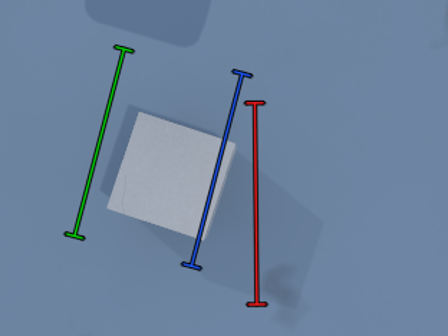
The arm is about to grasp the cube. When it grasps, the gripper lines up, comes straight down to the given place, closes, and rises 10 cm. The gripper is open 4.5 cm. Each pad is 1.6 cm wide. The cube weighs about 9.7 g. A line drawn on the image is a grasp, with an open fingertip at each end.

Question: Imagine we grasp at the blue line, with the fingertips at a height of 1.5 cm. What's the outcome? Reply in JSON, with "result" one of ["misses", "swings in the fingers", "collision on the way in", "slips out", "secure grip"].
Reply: {"result": "secure grip"}
